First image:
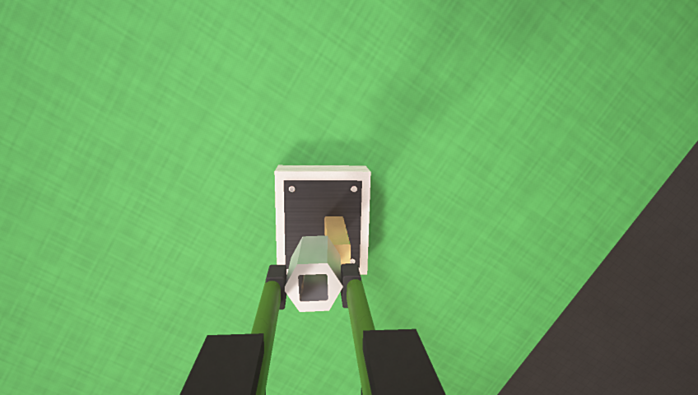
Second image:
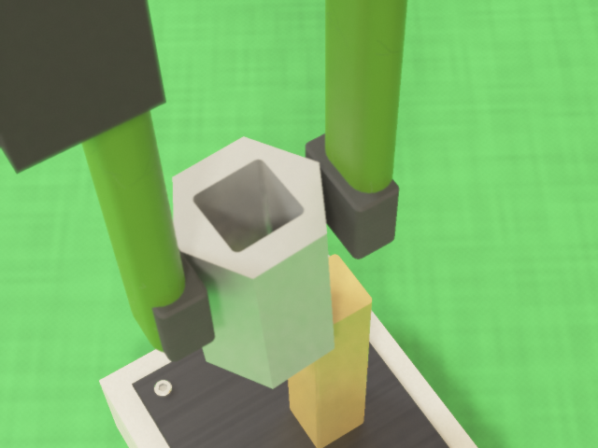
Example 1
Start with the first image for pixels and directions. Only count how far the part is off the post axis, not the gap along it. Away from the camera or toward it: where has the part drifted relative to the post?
Toward it
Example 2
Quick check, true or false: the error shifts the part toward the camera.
True
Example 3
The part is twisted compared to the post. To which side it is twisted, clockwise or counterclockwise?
Counterclockwise
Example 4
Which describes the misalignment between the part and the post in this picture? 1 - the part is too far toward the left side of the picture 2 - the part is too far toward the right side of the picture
1
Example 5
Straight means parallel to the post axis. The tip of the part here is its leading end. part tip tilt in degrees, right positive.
2
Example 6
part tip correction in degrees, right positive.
-2
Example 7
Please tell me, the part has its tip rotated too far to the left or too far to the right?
Too far to the right.
